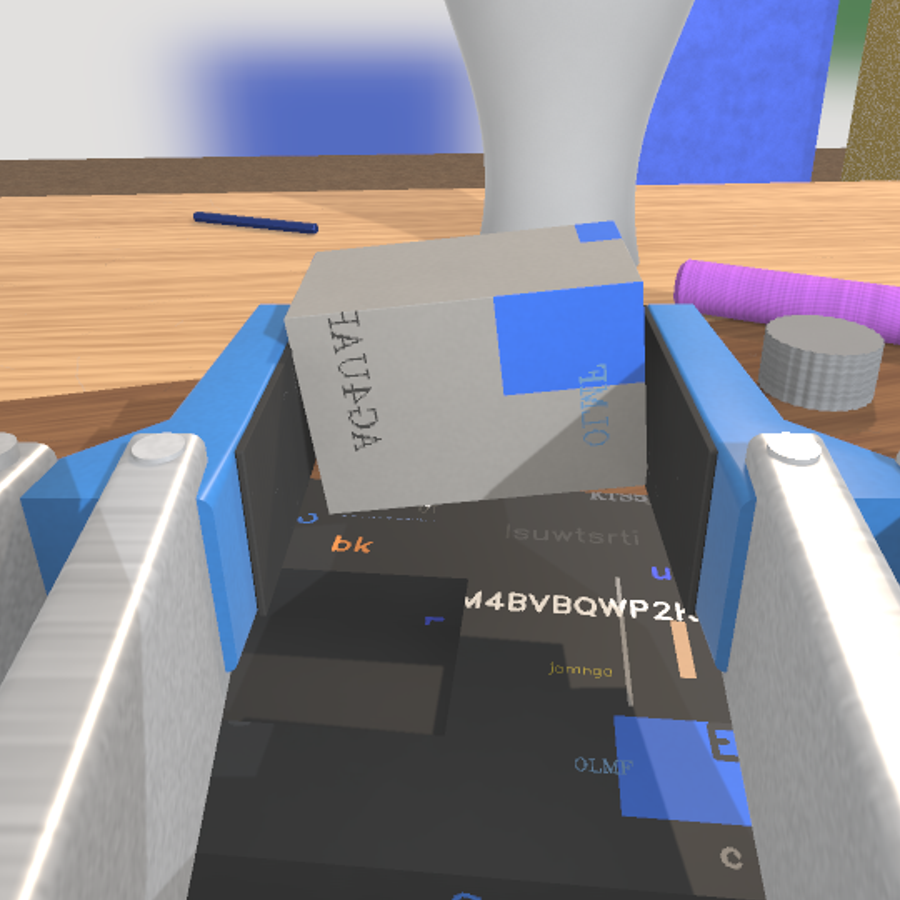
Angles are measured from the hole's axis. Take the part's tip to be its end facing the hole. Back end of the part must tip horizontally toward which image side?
Right
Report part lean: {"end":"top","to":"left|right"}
{"end":"top","to":"left"}
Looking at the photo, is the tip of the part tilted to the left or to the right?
To the right.
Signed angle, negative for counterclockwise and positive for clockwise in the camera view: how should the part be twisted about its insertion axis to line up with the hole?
5°
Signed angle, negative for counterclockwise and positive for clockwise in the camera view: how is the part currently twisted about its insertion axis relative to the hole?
-5°
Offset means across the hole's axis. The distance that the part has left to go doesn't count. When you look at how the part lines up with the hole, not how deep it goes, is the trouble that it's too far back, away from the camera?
Yes
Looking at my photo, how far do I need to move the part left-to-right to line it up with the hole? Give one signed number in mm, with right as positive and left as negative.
-30.1 mm
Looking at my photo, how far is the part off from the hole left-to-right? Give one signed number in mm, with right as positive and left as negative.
+30.1 mm
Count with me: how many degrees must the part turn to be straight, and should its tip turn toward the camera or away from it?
3 degrees, toward the camera.
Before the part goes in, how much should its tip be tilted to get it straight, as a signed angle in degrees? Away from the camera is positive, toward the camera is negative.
-3°
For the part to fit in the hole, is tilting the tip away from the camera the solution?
No
